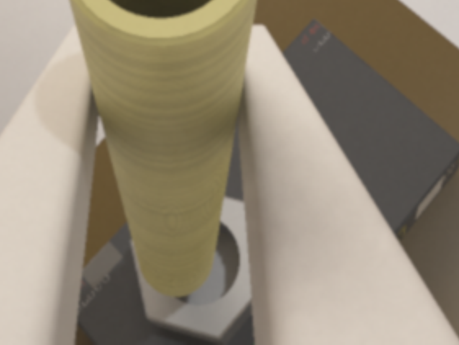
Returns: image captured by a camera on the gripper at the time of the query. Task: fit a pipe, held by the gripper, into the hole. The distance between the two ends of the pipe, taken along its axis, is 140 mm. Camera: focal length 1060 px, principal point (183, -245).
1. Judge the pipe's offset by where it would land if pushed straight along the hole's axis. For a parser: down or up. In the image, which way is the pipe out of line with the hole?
down

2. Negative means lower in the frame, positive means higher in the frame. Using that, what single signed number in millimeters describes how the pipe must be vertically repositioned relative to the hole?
+0.8 mm

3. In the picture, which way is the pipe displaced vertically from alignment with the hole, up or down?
Down

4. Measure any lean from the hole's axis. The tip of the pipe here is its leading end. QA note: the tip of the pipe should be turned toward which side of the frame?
Right

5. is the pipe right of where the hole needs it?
no

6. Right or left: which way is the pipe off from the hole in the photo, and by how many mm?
Left, 2.8 mm

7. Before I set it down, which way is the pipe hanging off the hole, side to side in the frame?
Left
